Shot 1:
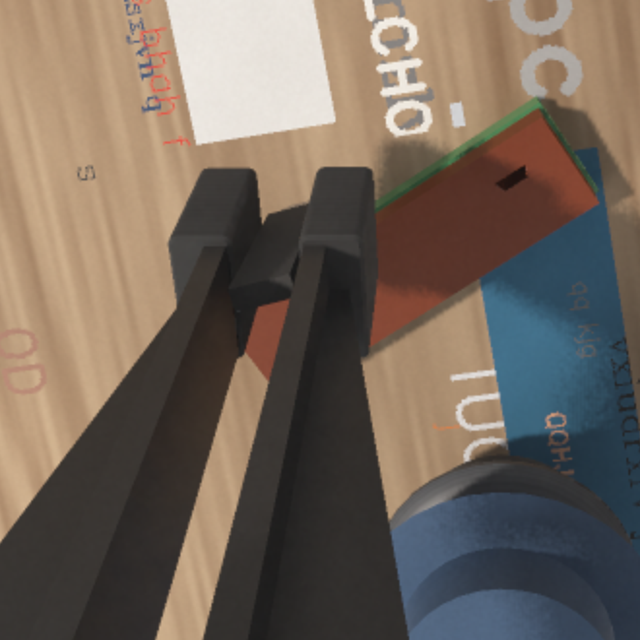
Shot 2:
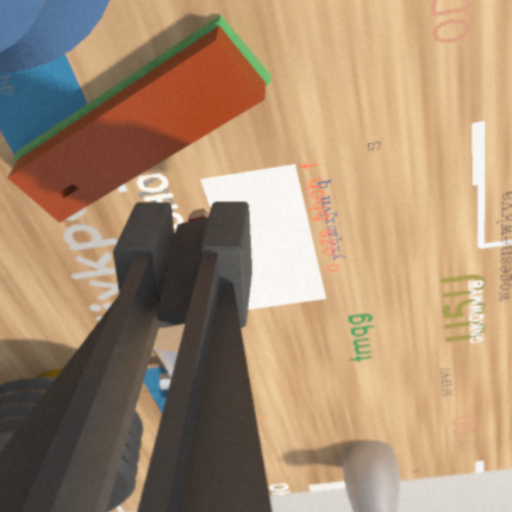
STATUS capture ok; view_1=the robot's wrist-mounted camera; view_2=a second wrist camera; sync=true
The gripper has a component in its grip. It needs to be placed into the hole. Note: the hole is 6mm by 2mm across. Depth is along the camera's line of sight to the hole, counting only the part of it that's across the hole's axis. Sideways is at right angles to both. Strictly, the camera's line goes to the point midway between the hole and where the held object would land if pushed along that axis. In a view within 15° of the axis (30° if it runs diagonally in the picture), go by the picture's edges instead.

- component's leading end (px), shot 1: (301, 205)
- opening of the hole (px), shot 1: (513, 179)
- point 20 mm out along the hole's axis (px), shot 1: (520, 216)
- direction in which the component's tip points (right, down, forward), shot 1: [0.03, -0.26, 0.97]
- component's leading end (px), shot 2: (199, 210)
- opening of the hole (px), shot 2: (68, 191)
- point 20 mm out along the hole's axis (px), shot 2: (45, 245)
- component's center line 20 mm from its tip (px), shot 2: (188, 268)
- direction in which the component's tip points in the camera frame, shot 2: [0.01, -0.58, 0.81]
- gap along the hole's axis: 9.8 mm
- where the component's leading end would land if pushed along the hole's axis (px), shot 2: (203, 185)
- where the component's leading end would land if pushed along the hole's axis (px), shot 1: (310, 188)
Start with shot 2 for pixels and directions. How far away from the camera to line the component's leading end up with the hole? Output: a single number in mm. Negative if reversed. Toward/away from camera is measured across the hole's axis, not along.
13.9
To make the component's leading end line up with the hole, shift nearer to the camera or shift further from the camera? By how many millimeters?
further, 13.9 mm
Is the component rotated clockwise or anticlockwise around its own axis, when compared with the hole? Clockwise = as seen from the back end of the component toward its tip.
clockwise
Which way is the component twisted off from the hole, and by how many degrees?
Clockwise, 18.6°
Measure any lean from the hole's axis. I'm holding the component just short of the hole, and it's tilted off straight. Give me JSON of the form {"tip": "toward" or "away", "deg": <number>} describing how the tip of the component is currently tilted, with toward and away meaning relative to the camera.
{"tip": "away", "deg": 1.6}
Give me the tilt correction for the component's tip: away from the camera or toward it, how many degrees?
Toward the camera, 1.6°
